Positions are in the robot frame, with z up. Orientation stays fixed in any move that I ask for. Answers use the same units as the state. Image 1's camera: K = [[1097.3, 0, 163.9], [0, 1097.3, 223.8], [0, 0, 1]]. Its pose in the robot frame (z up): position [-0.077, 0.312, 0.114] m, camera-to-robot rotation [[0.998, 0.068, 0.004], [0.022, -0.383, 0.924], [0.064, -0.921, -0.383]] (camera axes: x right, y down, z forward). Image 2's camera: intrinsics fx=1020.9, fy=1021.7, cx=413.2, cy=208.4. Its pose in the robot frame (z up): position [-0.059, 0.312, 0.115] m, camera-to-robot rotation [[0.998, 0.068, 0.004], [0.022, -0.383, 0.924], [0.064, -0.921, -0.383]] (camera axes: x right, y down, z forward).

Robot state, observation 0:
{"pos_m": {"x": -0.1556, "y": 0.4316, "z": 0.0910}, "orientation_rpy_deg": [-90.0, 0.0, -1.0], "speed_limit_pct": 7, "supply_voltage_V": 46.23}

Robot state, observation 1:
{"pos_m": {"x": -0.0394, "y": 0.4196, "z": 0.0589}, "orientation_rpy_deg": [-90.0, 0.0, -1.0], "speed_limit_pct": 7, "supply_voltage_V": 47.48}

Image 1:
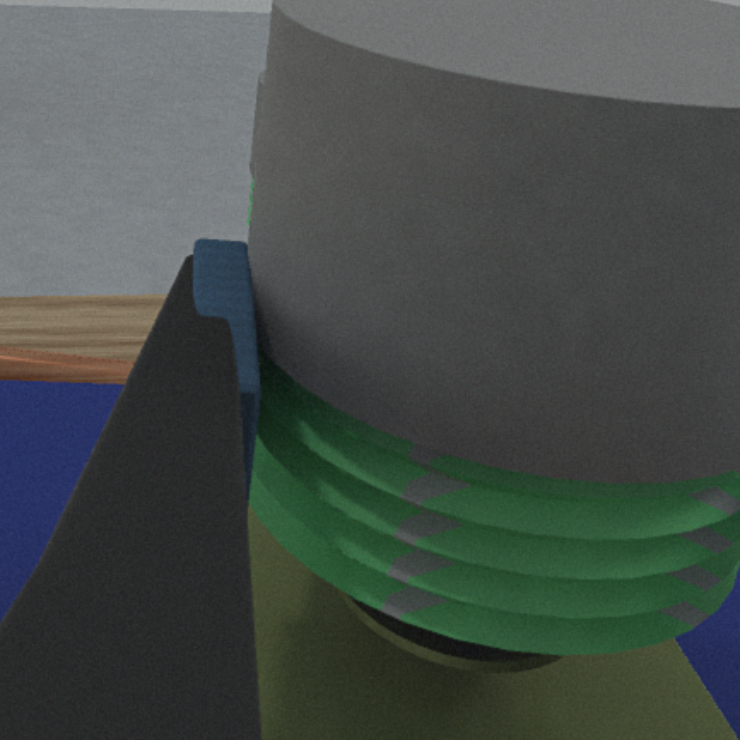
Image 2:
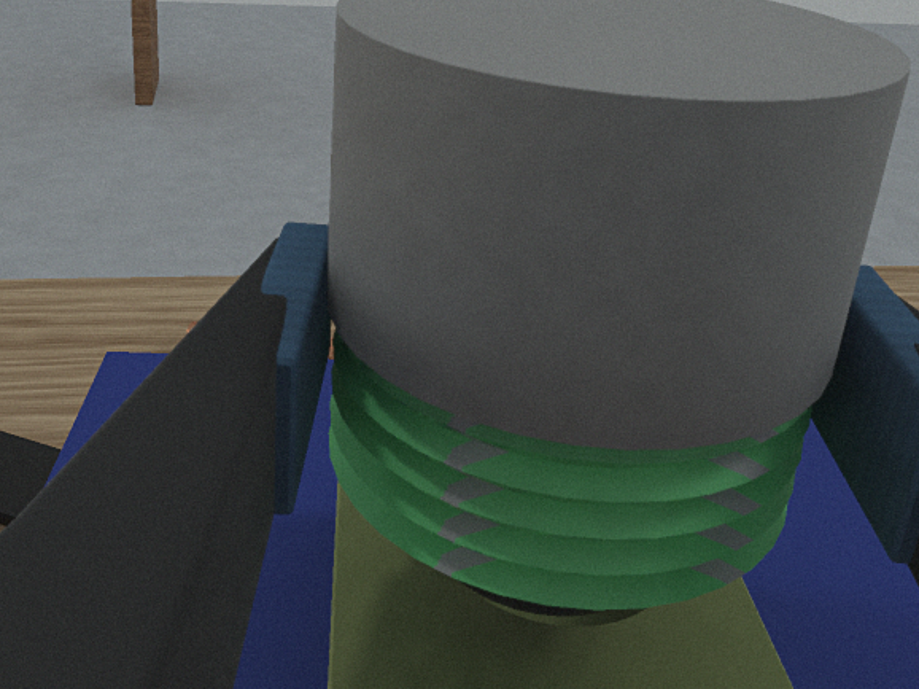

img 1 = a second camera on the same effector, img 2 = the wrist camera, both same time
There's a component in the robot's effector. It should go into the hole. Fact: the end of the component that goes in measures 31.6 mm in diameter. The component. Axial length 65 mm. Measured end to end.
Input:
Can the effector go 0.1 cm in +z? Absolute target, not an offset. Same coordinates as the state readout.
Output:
{"x": -0.0394, "y": 0.4196, "z": 0.0599}
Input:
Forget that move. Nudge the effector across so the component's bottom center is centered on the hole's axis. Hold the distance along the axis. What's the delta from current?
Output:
{"x": 0.0036, "y": 0.0095, "z": 0.0000}
